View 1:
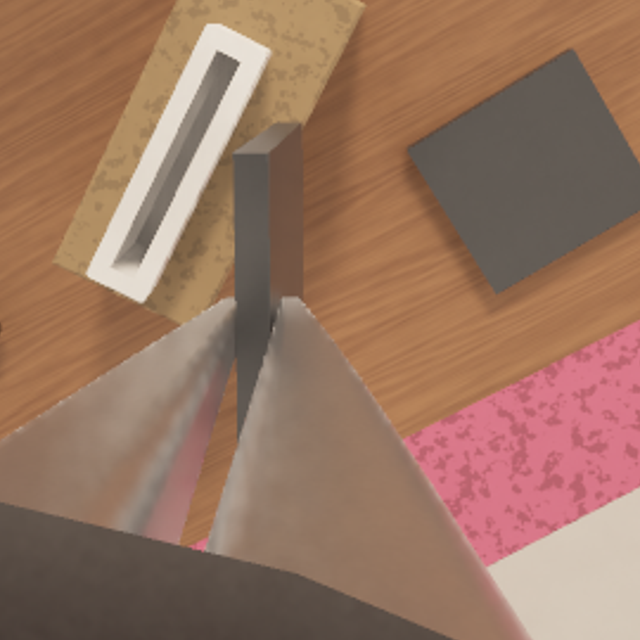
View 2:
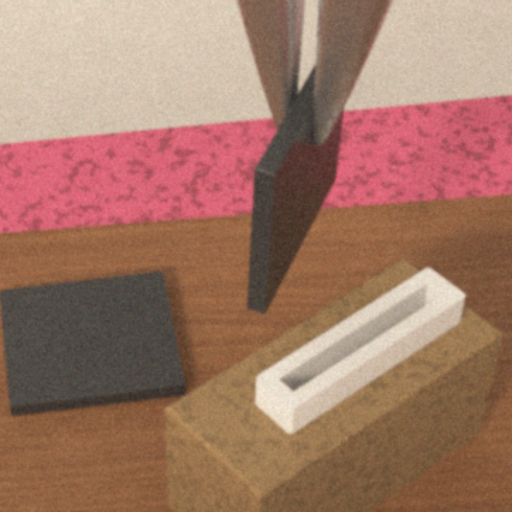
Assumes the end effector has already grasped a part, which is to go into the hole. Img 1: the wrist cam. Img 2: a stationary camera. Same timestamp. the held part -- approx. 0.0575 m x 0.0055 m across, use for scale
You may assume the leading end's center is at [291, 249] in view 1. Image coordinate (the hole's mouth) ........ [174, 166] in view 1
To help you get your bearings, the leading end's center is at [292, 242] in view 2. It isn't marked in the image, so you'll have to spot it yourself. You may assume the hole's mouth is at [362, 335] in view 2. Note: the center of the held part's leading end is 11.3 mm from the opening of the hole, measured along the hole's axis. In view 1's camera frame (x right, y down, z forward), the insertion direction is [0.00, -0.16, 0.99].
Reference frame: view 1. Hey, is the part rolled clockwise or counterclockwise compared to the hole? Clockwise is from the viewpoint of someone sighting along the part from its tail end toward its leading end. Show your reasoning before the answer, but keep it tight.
Across its leading end, its midline runs from [279, 249] to [303, 250]
Matched to the hole, that would run from [280, 244] to [302, 255]
So it's rolled about 27° counterclockwise
Answer: Counterclockwise

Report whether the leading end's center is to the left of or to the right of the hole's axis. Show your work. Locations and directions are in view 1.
Leading end at [291, 249], hole at [174, 166]
Gap along the axis ≈ 11.3 mm
Pushed straight in, it lands at [295, 235]
Its miss has a component of 118.9 px right
Scale that way ≈ 4.25 px/mm
Offset = 118.9 / 4.25 = 28.0 mm
Answer: Right

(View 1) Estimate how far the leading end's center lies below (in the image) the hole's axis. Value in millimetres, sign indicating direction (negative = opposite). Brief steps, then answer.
Leading end at [291, 249], hole at [174, 166]
Gap along the axis ≈ 11.3 mm
Pushed straight in, it lands at [295, 235]
Its miss has a component of 69.0 px toward the bottom of the picture
Scale that way ≈ 4.14 px/mm
Offset = 69.0 / 4.14 = 16.7 mm
Answer: +16.7

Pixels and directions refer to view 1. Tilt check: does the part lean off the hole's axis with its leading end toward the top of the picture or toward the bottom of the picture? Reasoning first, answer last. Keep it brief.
Leading end at [291, 249]
50 mm back along its center line: [256, 327]
If it were straight, that would be at [267, 340]
The difference has a component of 13.2 px toward the top of the picture
At about 5.9 px/mm, that's 13.2 / 5.9 = 2.2 mm
Its tail end leans asin(2.2 / 50) = 3° that way, so its leading end points toward the bottom of the picture
Answer: Down

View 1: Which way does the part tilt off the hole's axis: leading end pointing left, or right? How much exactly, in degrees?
Right, 2°

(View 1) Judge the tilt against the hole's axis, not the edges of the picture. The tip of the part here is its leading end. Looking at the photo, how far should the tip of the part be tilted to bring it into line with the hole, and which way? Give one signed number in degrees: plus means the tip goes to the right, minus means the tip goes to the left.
-2°
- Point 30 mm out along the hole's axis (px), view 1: [140, 195]
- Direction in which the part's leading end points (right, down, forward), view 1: [0.03, -0.11, 0.99]
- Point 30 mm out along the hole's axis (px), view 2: [372, 259]
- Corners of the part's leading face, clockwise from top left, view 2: [318, 175], [335, 180], [264, 315], [246, 309]
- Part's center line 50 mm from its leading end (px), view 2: [304, 110]
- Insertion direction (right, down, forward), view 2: [0.04, 0.63, 0.77]
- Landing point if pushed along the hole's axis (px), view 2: [291, 270]
